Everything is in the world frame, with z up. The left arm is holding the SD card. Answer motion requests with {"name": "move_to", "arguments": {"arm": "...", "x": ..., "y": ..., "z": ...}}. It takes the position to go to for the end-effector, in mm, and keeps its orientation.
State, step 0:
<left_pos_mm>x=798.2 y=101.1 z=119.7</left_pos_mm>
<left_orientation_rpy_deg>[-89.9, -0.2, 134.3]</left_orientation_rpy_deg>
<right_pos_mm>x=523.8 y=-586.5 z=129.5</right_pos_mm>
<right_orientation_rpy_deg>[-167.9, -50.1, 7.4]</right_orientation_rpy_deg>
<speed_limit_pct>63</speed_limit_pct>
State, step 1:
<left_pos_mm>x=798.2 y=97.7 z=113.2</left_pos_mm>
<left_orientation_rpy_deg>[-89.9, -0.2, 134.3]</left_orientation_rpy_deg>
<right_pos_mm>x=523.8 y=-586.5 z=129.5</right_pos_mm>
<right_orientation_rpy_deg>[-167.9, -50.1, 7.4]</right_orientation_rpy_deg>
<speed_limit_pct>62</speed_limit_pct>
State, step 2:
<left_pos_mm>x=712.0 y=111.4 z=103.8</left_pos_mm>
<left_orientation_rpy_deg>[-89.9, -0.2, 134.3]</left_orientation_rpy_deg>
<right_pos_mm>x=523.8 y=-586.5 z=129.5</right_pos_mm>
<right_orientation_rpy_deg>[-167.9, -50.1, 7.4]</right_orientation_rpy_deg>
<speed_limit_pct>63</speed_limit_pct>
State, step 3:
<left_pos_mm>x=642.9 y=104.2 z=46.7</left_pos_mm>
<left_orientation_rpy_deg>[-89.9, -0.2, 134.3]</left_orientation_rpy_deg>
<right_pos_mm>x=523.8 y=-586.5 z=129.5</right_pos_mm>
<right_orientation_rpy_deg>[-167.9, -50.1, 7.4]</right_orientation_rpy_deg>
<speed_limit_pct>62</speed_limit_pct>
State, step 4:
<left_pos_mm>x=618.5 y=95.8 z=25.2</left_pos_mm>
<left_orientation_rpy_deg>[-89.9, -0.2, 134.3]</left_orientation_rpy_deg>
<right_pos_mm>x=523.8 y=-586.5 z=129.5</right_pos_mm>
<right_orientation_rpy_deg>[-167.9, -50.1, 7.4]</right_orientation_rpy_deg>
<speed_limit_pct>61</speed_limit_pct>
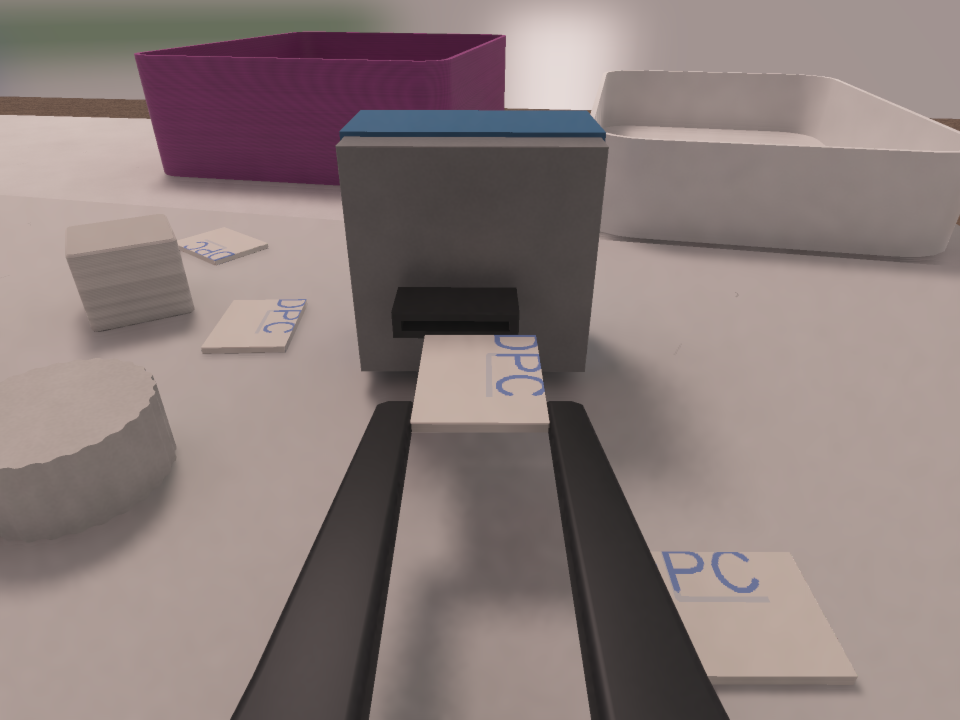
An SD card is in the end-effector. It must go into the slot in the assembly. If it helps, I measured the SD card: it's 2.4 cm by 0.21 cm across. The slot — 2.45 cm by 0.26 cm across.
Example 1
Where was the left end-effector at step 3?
x=642.9 y=104.2 z=46.7
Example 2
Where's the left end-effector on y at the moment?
95.8 mm
